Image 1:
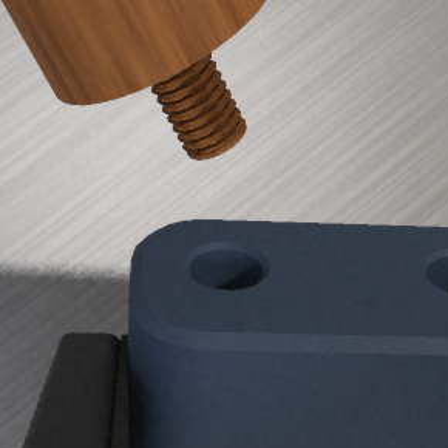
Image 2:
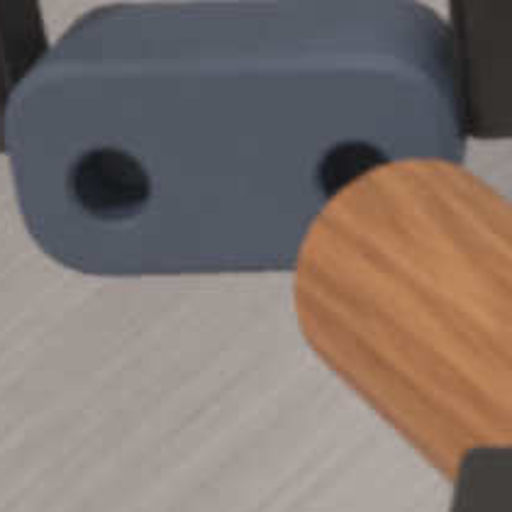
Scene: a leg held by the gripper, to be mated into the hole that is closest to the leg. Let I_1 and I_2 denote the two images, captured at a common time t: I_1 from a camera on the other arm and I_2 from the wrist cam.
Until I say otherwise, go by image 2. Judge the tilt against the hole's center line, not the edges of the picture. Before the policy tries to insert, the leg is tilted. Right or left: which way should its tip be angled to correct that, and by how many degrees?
Right, 27 degrees

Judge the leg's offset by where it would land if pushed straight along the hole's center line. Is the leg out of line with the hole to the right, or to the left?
right
